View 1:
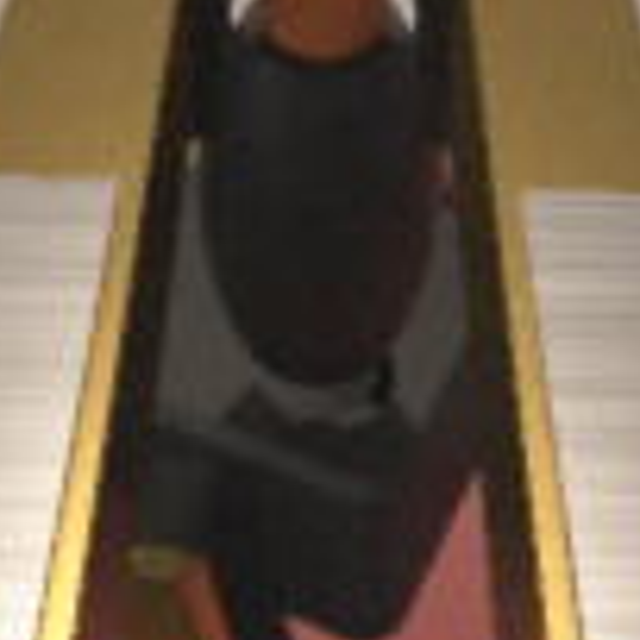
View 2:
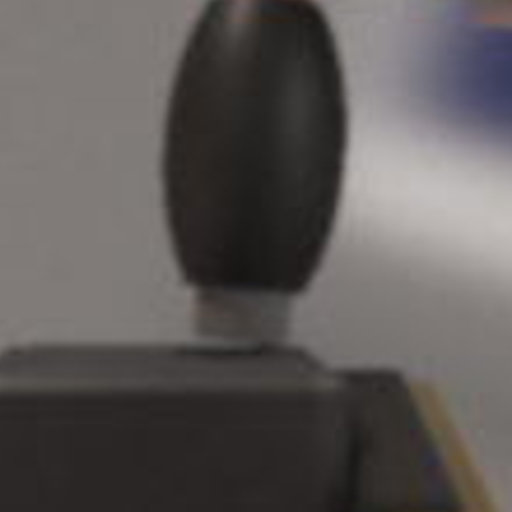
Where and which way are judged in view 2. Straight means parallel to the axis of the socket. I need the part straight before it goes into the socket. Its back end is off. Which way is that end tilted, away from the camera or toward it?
Away from the camera.
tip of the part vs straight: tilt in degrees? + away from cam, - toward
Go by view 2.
-2°
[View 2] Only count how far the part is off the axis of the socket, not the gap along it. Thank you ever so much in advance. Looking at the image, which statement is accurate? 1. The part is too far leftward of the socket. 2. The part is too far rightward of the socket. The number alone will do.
2
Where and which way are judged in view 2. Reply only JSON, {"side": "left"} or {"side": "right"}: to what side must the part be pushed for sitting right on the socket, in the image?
{"side": "left"}
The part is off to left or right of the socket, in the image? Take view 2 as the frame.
Right
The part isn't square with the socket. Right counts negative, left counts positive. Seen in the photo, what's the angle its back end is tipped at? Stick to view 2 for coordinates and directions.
-4°
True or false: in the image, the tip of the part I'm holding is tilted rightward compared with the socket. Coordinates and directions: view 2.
False
